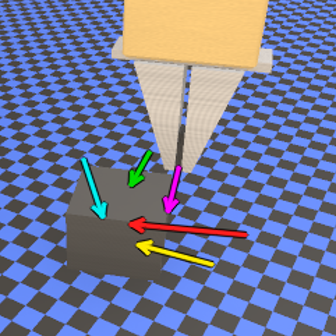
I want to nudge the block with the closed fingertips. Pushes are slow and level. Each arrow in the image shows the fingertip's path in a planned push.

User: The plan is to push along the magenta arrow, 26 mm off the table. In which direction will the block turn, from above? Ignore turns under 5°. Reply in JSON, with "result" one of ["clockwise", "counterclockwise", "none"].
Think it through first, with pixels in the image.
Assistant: The push goes from (178, 167) to (168, 210).
In the image, it goes mostly down.
The center of mass is at (120, 221). Projected to the push's height, it's at (120, 214).
The push's line passes right of the center of mass.
Pushing down, right of the center of mass, turns it clockwise.
Answer: {"result": "clockwise"}
